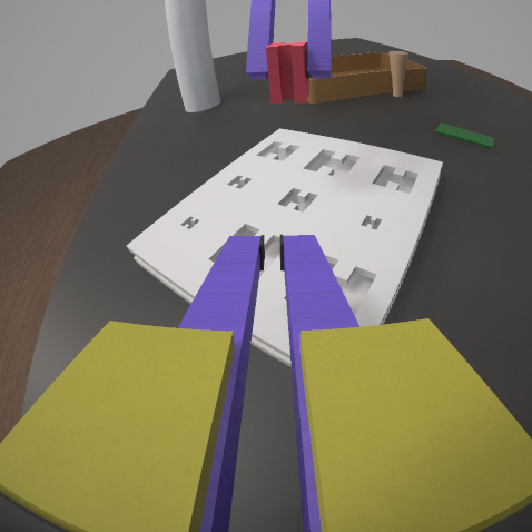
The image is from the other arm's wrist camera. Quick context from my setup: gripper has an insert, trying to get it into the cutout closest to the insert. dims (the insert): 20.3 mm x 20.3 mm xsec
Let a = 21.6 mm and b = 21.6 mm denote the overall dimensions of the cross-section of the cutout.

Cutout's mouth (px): (297, 199)
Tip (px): (291, 97)
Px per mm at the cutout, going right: 1.4
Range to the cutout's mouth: 21.3 cm
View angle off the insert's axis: 73.2°
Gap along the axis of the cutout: 73.5 mm
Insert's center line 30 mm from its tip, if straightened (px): (285, 49)
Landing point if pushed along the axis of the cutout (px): (302, 195)
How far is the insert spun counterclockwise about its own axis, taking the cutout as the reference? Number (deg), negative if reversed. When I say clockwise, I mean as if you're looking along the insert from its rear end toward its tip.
+23.3
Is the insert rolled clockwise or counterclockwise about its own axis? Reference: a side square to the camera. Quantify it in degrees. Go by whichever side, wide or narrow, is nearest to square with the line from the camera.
Clockwise, 10.3°
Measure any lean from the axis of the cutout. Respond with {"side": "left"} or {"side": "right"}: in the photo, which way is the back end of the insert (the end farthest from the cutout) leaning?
{"side": "right"}
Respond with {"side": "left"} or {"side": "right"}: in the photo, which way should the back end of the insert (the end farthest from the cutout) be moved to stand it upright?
{"side": "left"}
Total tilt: 2.9°
